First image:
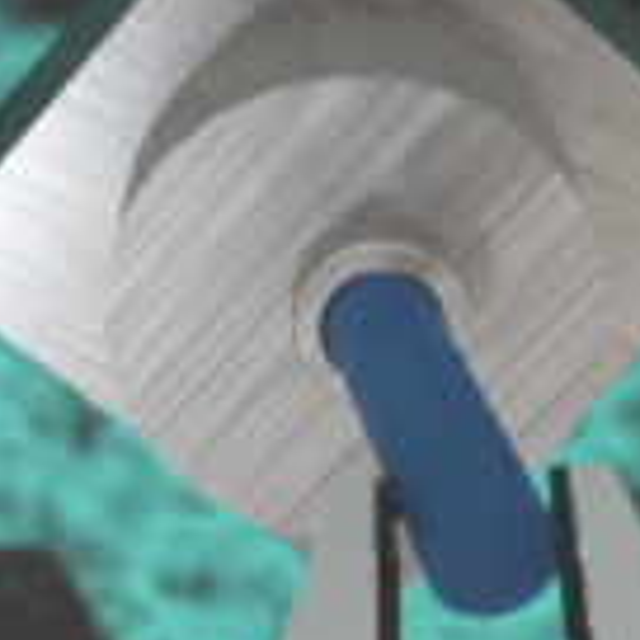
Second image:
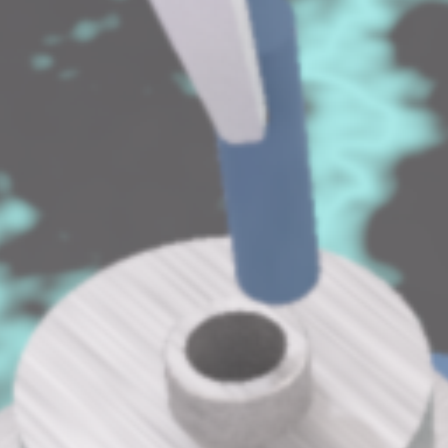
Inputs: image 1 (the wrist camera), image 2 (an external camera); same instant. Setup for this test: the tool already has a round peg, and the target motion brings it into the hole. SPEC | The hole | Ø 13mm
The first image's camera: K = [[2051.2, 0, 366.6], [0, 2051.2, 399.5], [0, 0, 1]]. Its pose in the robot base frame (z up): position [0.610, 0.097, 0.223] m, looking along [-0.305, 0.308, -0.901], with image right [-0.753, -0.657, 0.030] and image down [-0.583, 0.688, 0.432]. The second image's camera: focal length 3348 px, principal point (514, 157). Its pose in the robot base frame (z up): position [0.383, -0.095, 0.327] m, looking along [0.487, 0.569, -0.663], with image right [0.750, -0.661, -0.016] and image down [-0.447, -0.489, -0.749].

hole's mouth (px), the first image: (382, 328)
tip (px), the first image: (381, 325)
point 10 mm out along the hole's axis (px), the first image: (386, 370)
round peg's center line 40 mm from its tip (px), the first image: (476, 522)
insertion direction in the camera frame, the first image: [-0.03, -0.43, 0.90]
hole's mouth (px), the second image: (236, 346)
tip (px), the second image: (278, 271)
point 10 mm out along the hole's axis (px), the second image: (230, 288)
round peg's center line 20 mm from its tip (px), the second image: (265, 167)
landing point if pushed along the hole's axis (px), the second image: (284, 347)
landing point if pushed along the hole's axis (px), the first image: (376, 273)
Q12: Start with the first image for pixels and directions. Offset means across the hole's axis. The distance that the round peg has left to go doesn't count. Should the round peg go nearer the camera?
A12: No
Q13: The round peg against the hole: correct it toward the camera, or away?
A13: away
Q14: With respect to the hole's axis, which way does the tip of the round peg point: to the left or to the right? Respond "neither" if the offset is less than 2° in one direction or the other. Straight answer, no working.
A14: left
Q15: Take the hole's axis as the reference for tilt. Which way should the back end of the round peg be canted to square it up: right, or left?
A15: It should be canted left.
